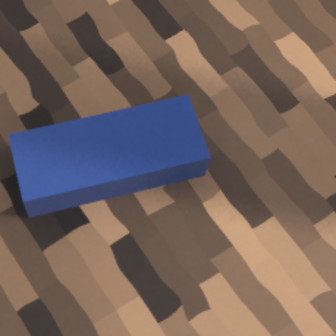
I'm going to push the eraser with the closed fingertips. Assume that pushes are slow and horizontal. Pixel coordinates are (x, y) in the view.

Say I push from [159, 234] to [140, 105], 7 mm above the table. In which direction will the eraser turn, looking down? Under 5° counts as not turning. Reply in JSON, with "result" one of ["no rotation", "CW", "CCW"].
{"result": "CCW"}
